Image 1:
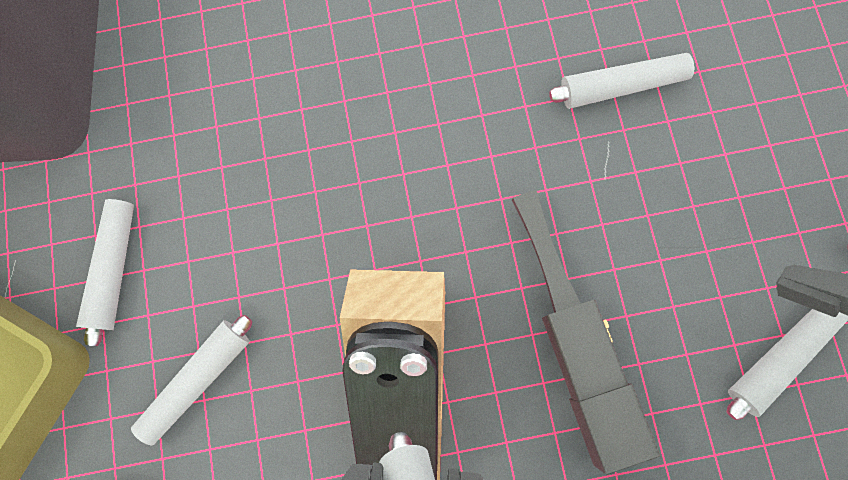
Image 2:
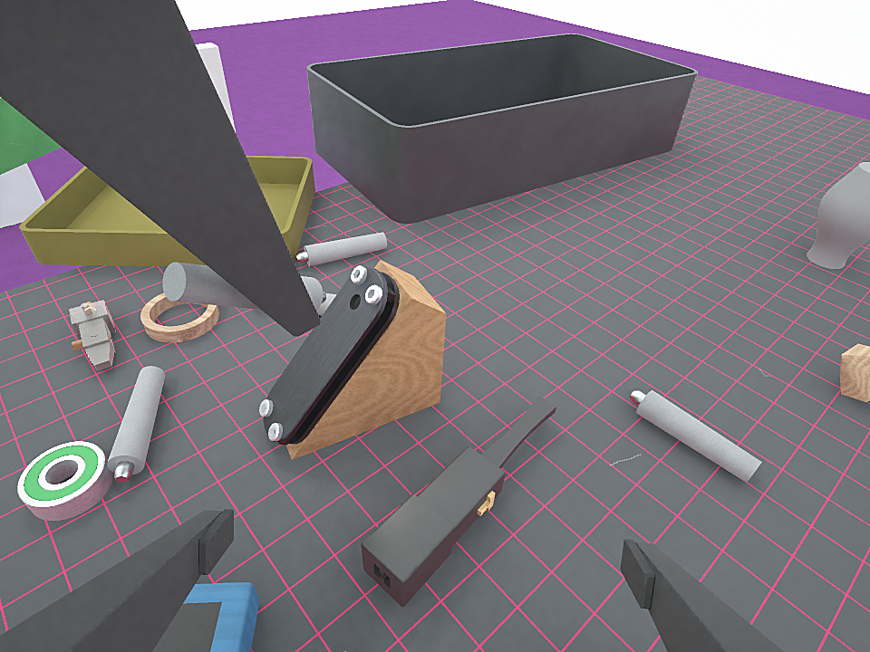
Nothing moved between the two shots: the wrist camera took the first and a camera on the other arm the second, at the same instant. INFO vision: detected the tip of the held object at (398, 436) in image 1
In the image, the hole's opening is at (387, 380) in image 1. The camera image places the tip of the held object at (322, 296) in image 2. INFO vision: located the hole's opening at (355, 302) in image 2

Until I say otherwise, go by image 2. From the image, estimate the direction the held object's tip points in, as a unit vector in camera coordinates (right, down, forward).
[0.52, 0.03, 0.85]
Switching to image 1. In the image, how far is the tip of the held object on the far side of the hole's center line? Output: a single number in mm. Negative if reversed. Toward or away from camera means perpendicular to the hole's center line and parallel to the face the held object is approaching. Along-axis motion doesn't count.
0
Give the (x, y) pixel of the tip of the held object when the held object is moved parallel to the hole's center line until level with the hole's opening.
(403, 383)
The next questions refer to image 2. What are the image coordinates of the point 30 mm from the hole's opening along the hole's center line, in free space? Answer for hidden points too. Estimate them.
(276, 271)
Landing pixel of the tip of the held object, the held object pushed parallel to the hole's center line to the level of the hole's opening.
(358, 310)
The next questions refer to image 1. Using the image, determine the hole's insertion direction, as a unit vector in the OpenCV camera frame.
[0.05, -0.63, 0.78]
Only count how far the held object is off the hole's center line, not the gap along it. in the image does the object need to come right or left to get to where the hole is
left
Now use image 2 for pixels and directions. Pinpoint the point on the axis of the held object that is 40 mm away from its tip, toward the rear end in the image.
(206, 285)
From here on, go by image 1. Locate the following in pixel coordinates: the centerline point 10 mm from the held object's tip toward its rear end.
(408, 478)
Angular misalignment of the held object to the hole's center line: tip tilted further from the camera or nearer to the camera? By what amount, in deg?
Nearer, 2°
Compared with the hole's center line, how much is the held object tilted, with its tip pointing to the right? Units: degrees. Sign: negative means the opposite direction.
-18
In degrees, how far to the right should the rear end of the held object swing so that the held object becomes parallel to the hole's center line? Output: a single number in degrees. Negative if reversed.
-18
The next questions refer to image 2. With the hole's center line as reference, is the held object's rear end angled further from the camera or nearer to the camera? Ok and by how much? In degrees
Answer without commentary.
Nearer, 14°
